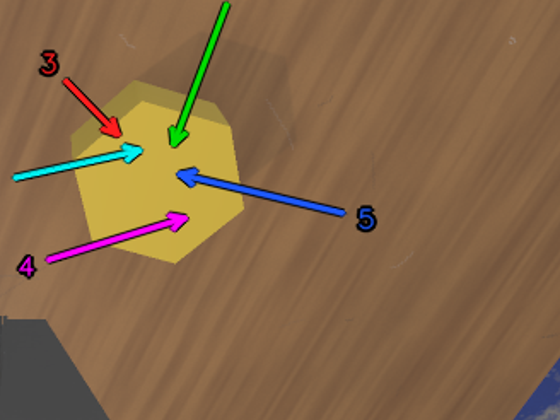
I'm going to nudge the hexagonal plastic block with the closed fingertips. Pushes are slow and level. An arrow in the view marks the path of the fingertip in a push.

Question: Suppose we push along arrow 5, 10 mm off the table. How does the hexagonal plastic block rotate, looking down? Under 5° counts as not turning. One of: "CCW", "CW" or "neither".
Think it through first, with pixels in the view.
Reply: The push goes from [342, 213] to [180, 174].
In the view, it goes mostly left.
The center of mass is at [154, 171].
The push's line passes through the center of mass.
Pushing left, through the center of mass, slides it with almost no turn.
Answer: neither
